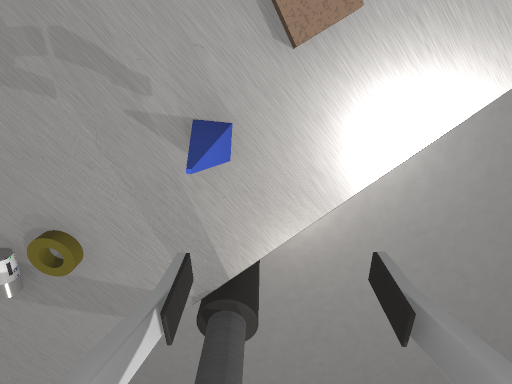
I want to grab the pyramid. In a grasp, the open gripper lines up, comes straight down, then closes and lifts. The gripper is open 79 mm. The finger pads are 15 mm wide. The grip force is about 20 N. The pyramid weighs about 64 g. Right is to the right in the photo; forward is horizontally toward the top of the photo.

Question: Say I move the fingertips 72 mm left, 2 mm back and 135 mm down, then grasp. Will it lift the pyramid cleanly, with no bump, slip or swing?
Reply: Yes.
